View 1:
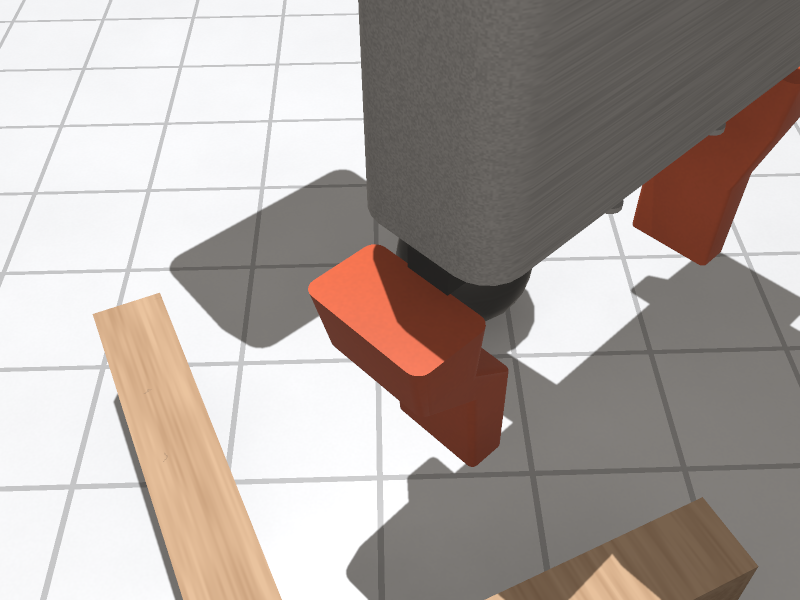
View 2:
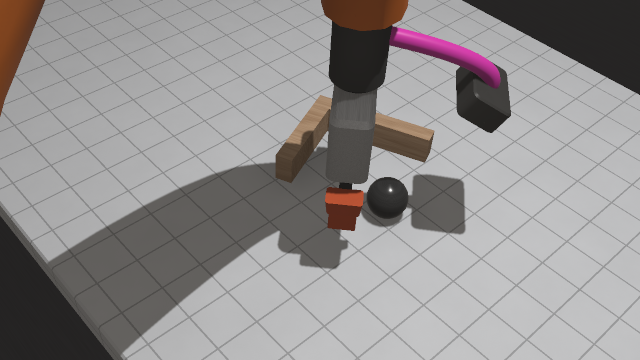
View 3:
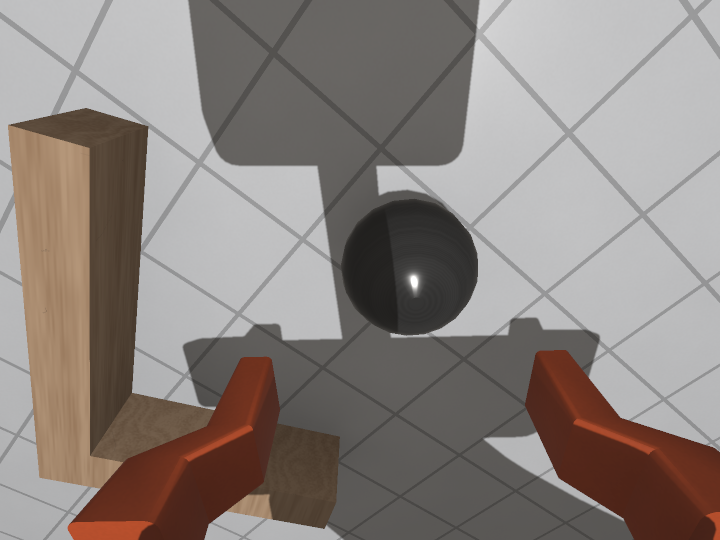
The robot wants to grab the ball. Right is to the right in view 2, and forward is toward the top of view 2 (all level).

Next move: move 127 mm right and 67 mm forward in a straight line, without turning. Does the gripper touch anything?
Yes.
